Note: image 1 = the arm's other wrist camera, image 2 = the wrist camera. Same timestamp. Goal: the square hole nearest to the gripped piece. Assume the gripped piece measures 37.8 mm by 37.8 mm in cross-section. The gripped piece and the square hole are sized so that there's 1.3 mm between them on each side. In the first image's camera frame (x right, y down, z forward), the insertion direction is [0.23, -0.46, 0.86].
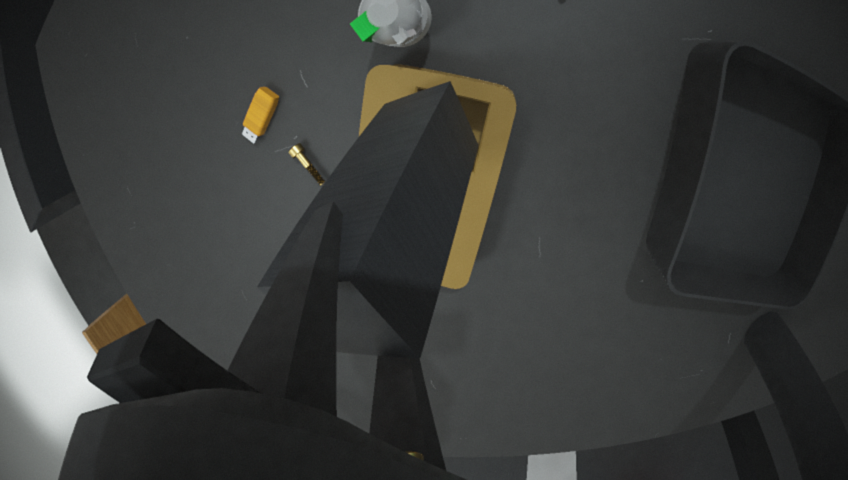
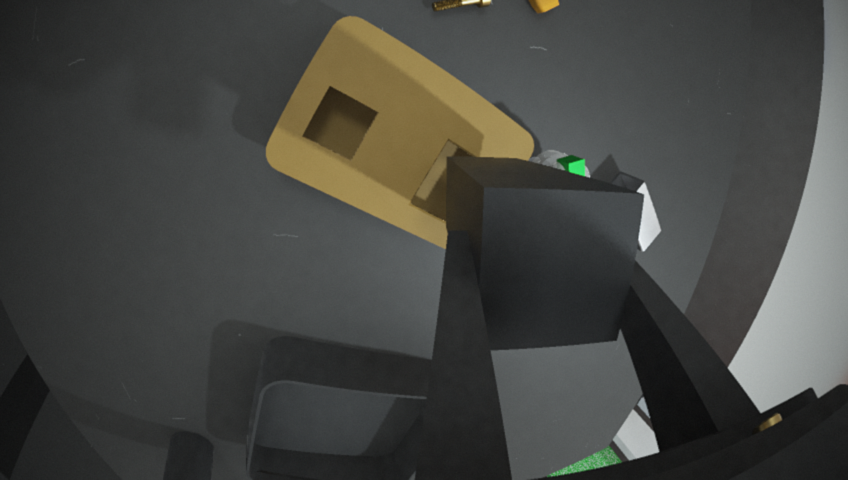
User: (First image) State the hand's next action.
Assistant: Swing the gripped piece's rear end 2° to the right and 19° toward the top of the picture, pivoting on its leading end. Turn it 31° clockwise, as seen from its rear end. Move the gripped piece 4.8 mm to the right and 6.0 mm toward the bottom of the picture. Then push it straight in.
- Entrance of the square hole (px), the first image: (445, 130)
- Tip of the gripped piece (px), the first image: (431, 123)
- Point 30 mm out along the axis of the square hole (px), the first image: (434, 141)
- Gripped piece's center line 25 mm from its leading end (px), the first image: (419, 149)
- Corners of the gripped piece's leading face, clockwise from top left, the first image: (384, 103), (450, 81), (478, 145), (415, 160)
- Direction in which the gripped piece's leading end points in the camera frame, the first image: [0.25, -0.72, 0.65]
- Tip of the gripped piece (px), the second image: (481, 192)
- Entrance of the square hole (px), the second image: (458, 189)
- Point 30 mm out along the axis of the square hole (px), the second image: (480, 206)
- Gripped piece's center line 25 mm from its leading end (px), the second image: (489, 200)
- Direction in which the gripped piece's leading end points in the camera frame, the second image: [0.00, -0.28, 0.96]
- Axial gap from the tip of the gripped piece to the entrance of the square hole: 14.9 mm
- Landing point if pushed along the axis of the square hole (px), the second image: (470, 184)
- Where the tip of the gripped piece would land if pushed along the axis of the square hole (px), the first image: (437, 119)

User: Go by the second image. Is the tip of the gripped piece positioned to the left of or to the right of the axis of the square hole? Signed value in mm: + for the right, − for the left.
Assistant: 7.3

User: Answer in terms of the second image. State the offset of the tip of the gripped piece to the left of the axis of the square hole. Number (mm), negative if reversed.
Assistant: -7.3
